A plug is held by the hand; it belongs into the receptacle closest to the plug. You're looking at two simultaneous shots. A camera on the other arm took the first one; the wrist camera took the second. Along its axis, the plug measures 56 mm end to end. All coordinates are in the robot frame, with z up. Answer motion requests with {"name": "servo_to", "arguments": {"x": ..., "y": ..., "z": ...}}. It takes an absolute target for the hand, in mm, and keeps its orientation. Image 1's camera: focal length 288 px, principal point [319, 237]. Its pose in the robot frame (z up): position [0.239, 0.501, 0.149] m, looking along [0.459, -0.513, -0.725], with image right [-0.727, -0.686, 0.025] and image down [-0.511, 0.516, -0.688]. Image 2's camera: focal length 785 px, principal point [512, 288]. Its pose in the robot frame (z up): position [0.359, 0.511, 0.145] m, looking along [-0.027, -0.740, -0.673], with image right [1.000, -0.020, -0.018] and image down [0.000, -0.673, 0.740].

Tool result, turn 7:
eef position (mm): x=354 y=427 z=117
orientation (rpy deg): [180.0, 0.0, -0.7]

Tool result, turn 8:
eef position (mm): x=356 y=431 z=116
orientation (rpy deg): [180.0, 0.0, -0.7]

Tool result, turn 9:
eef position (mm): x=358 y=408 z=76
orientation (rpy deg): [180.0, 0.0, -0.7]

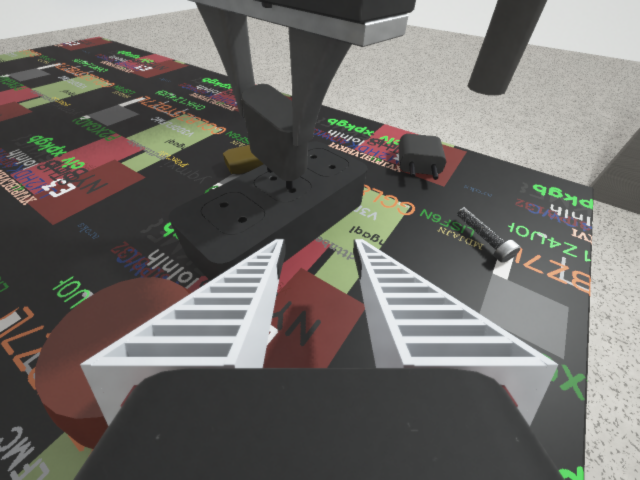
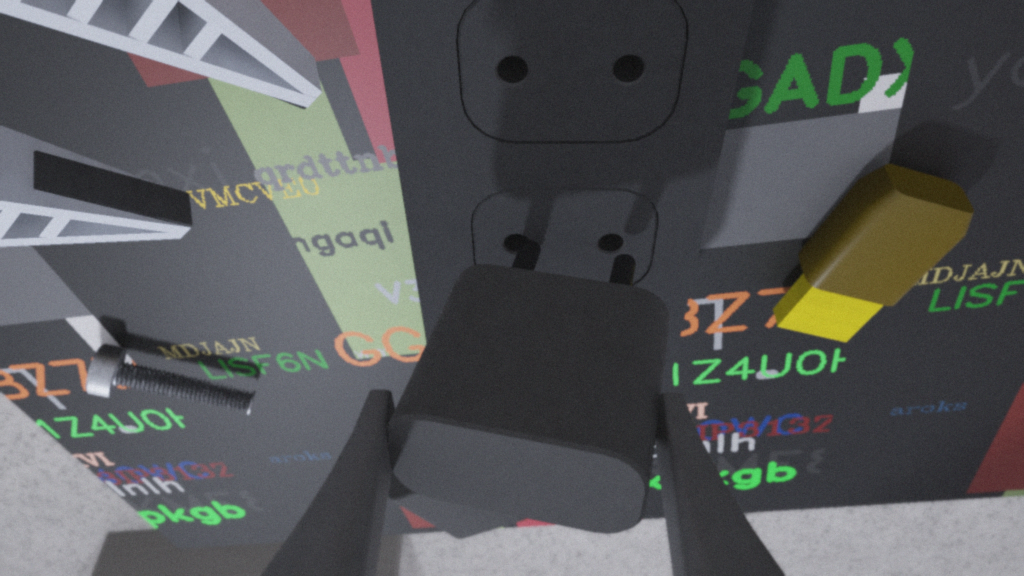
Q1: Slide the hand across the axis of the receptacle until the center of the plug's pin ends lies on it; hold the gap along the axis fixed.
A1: {"name": "servo_to", "arguments": {"x": 355, "y": 408, "z": 76}}

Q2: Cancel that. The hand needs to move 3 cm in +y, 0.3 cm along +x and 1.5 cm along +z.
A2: {"name": "servo_to", "arguments": {"x": 361, "y": 438, "z": 91}}

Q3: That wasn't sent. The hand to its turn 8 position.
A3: {"name": "servo_to", "arguments": {"x": 356, "y": 431, "z": 116}}
